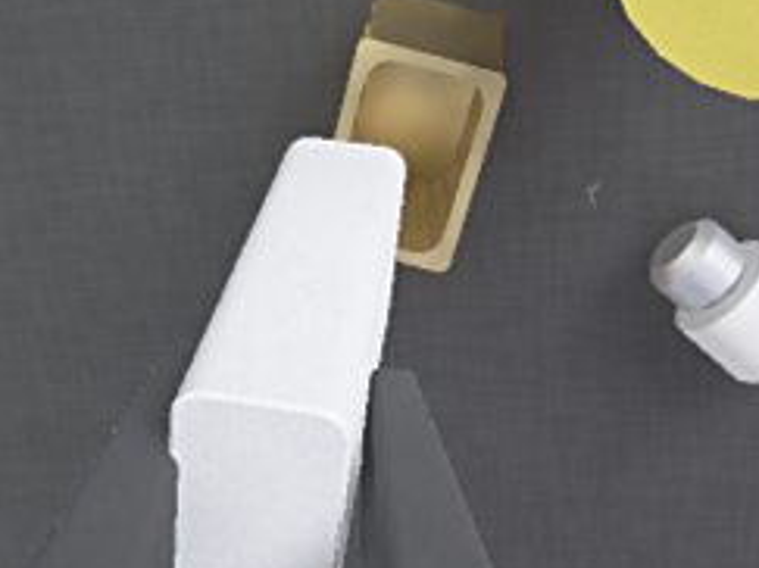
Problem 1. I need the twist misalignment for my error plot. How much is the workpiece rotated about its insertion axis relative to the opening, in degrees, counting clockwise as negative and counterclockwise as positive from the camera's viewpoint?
8.3°
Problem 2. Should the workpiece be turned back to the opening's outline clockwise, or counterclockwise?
clockwise
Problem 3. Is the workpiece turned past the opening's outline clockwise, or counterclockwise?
counterclockwise
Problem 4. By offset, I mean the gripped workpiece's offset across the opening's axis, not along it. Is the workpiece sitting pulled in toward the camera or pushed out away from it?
Pushed out away from the camera, 6.5 mm.
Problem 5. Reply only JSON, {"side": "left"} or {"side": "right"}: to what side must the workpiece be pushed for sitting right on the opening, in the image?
{"side": "right"}
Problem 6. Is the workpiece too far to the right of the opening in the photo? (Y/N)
N
